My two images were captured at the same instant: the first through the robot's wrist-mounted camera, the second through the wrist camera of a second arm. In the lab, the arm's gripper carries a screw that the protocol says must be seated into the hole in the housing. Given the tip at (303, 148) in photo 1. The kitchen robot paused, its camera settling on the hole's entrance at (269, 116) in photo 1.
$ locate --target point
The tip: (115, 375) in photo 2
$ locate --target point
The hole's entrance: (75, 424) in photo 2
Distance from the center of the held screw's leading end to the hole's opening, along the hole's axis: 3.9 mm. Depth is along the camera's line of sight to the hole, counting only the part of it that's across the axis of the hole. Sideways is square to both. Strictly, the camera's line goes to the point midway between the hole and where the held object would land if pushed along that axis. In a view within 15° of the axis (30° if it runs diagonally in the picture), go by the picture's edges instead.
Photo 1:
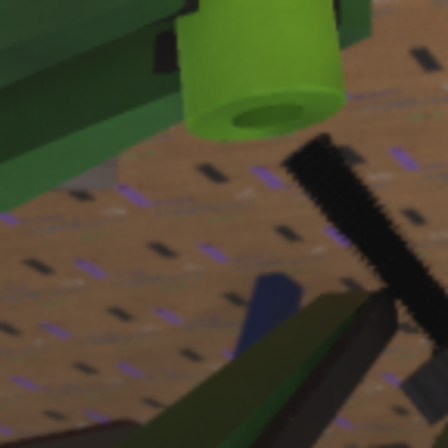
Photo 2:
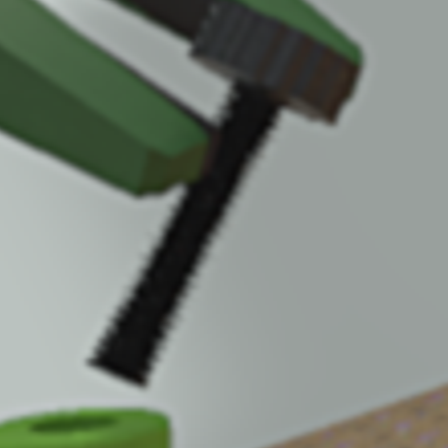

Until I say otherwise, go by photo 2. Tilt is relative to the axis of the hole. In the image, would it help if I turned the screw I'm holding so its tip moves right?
Yes

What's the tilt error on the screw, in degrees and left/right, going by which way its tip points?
28° left

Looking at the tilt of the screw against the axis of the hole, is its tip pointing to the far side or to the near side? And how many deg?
3° to the near side

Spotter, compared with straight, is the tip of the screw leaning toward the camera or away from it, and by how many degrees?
Toward the camera, 3°
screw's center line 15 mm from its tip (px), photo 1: (387, 253)
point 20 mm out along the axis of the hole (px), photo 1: (292, 297)
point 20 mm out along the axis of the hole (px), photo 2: (72, 187)
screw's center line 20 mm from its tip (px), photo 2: (224, 163)
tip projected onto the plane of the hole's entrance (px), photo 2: (116, 421)
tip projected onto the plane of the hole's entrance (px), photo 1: (299, 115)

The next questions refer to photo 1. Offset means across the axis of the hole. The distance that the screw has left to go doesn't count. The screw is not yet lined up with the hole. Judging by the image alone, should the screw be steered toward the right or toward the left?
Toward the left

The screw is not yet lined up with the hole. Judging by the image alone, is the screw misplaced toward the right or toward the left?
Toward the right

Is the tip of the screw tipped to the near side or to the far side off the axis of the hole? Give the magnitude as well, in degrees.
8° to the near side

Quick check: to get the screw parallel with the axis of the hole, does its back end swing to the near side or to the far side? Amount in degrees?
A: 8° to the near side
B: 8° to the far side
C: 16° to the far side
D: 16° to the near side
A
